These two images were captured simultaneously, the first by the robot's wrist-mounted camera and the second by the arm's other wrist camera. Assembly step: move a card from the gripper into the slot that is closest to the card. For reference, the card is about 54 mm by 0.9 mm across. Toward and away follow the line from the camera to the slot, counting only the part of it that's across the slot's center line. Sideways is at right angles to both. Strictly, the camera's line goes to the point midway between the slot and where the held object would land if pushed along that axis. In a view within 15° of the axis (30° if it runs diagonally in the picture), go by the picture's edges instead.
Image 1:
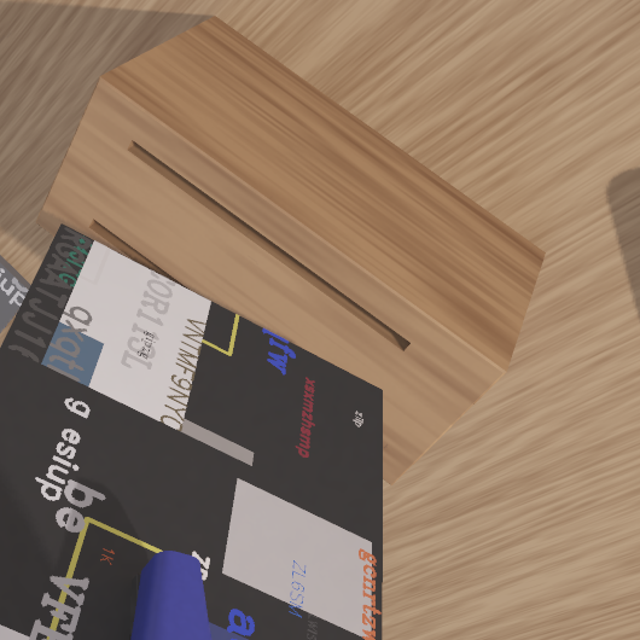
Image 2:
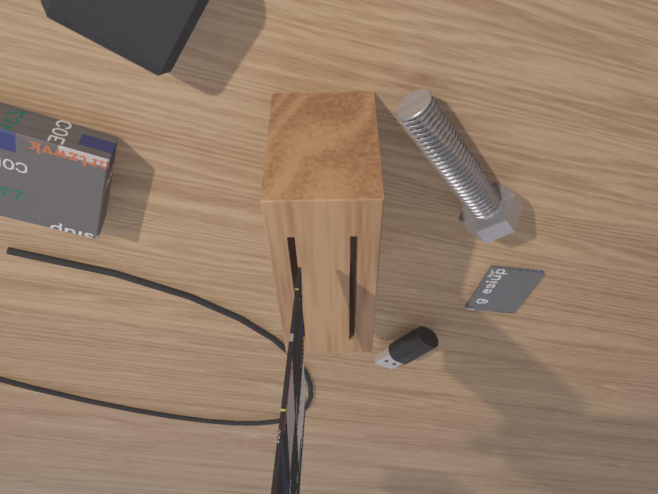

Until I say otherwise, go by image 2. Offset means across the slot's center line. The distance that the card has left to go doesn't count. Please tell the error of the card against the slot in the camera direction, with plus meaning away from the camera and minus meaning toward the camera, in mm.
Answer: -2.0 mm
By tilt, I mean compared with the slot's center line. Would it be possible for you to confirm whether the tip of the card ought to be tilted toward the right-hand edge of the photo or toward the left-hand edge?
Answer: It ought to be tilted toward the left-hand edge.
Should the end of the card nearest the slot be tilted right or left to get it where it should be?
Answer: left
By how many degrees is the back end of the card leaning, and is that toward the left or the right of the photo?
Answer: 2°, toward the left.
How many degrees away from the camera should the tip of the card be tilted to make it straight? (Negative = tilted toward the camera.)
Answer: -17°
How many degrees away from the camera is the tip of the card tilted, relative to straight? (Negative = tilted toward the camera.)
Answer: 17°
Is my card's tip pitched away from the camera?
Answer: Yes.
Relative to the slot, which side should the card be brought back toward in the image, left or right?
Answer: Left
